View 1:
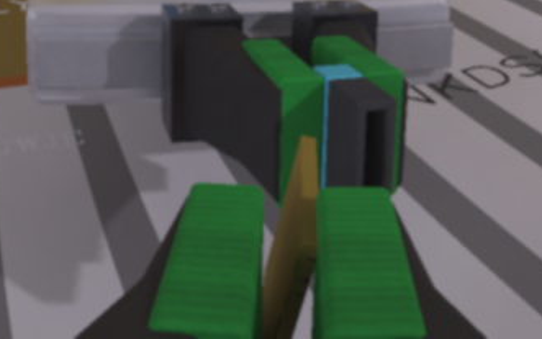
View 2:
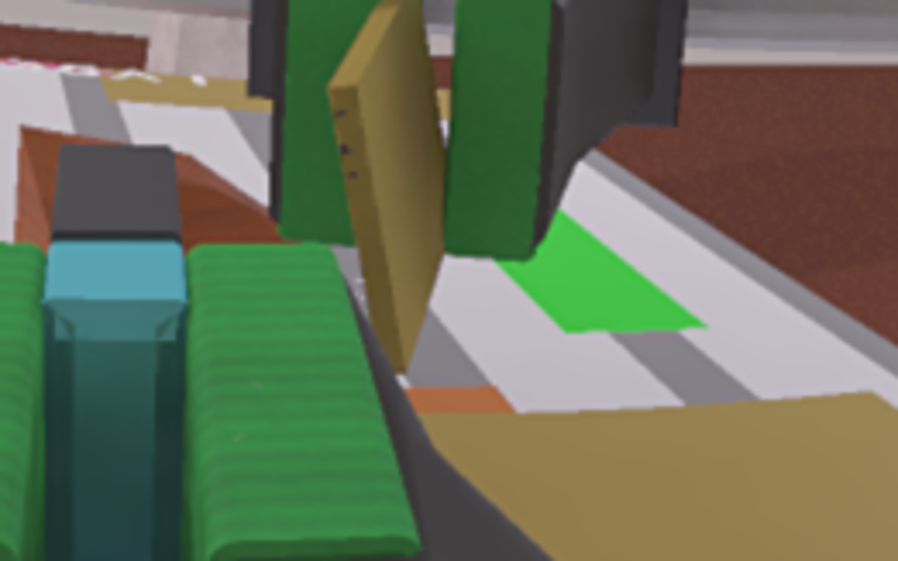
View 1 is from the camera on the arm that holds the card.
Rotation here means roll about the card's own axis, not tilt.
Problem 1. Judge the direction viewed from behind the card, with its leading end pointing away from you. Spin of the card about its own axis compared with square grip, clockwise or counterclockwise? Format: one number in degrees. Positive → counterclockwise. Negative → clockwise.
-12
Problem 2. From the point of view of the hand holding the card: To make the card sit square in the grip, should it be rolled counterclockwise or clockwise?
counterclockwise
